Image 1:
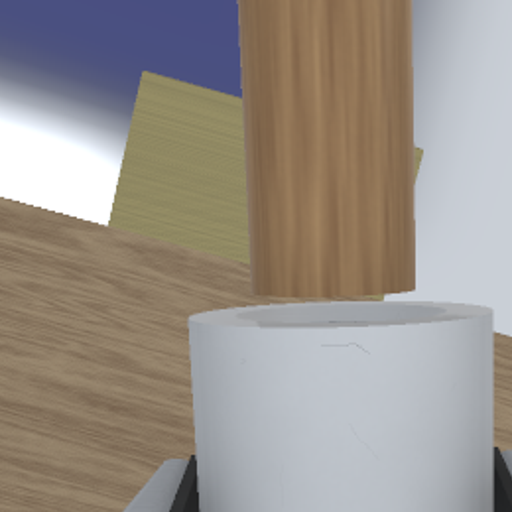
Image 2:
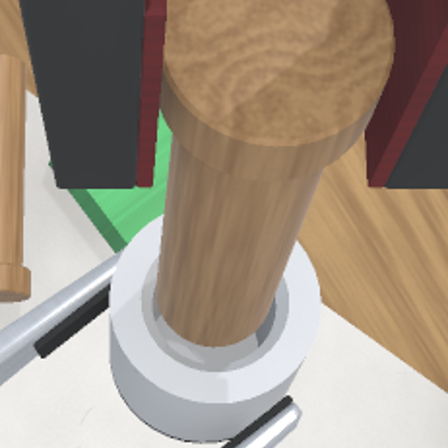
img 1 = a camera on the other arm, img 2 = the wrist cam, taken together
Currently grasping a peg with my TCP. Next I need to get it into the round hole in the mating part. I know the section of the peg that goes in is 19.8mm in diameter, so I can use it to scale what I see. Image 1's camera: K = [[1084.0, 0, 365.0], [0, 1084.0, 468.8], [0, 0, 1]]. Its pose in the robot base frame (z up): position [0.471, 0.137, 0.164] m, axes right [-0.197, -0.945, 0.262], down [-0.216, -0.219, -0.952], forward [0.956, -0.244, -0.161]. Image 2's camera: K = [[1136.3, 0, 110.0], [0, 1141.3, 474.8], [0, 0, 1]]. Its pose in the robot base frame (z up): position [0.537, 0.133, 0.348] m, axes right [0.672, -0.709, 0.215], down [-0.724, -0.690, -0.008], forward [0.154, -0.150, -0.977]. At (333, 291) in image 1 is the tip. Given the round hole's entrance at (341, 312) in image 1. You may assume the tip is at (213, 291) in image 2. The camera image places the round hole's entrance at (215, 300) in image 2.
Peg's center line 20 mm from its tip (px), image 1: (328, 117)
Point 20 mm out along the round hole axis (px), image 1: (336, 140)
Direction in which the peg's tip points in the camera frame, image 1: [0.02, 0.97, 0.22]
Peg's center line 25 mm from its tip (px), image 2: (228, 230)
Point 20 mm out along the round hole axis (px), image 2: (226, 254)
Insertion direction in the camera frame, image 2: [0.00, 0.21, 0.98]
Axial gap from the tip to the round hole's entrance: 3 mm
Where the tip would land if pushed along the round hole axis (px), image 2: (212, 297)
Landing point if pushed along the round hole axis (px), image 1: (334, 312)
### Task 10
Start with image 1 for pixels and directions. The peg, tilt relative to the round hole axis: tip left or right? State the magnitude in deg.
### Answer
0°
